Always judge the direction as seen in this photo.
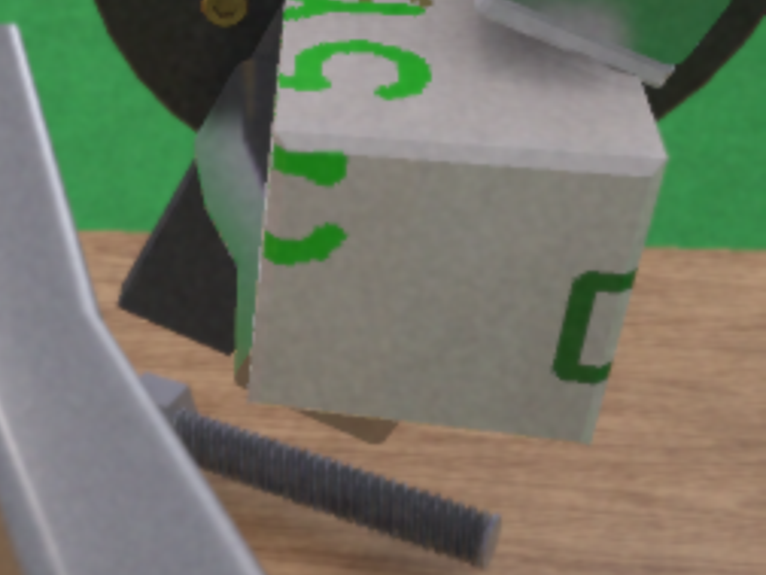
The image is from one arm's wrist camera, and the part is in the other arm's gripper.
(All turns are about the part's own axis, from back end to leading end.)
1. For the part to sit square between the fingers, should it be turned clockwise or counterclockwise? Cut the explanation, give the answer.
Clockwise
